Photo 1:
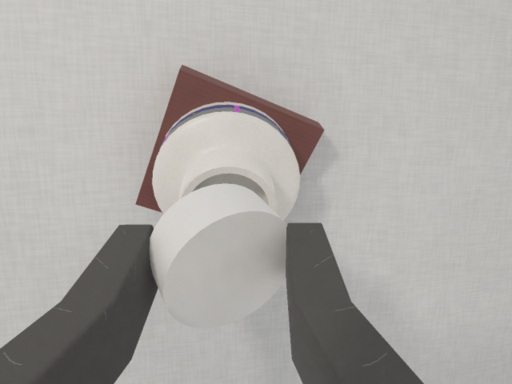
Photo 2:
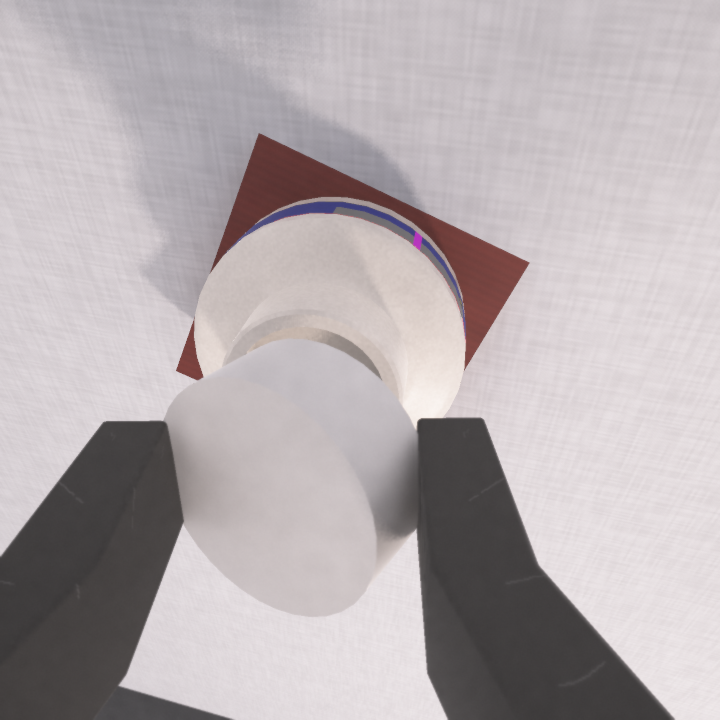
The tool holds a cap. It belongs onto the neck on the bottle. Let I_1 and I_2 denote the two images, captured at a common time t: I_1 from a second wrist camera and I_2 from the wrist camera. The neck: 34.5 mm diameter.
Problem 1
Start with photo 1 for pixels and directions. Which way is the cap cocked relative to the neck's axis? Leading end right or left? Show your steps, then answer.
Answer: Leading end at x=212, y=240
10 mm back along its center line: x=225, y=260
If it were straight, that would be at x=211, y=262
The difference has a component of 14.3 px right
At about 3.58 px/mm, that's 14.3 / 3.58 = 4.0 mm
Its tail end leans asin(4.0 / 10) = 24° that way, so its leading end points left
Answer: left
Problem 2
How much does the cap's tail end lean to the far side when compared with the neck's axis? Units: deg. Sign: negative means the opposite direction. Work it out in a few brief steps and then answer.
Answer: Leading end at x=212, y=240
10 mm back along its center line: x=225, y=260
If it were straight, that would be at x=211, y=262
The difference has a component of 0.6 px to the far side
At about 2.79 px/mm, that's 0.6 / 2.79 = 0.2 mm
Its tail end leans asin(0.2 / 10) = 1° that way, so its leading end points to the near side
Answer: 1
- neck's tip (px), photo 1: x=228, y=210
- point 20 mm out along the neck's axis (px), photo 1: x=229, y=245
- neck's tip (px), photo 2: x=309, y=396
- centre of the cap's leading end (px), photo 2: x=320, y=451
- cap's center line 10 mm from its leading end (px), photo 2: x=283, y=482
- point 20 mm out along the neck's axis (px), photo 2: x=285, y=460
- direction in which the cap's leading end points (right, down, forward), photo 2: [0.51, -0.36, 0.78]
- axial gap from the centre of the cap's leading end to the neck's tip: 17.0 mm
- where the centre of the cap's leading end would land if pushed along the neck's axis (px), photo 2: x=337, y=397
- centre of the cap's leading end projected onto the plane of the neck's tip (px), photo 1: x=213, y=211
